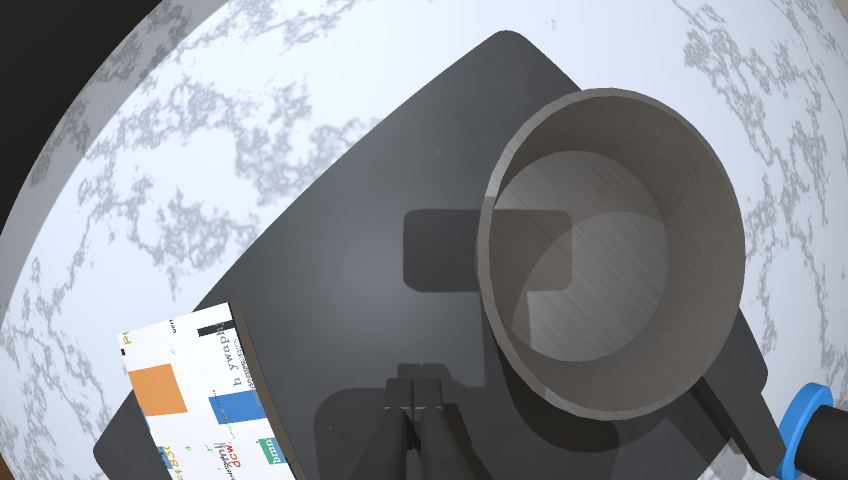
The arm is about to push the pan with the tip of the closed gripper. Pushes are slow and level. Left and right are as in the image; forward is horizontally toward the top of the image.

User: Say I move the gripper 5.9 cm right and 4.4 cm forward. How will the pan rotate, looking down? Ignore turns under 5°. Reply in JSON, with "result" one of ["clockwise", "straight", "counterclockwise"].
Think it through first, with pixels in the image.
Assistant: The push goes from (413, 399) to (561, 286).
In the image, it goes mostly right.
The center of mass is at (620, 272).
The push's line passes above the center of mass.
Pushing right, above the center of mass, turns it clockwise.
Answer: {"result": "clockwise"}

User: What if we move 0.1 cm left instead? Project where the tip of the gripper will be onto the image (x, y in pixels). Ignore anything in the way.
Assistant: (411, 399)

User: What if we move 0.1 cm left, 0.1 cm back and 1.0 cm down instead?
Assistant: (412, 393)

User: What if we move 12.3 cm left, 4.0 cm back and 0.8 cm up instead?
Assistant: (161, 449)

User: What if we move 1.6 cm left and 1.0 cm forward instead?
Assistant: (373, 374)
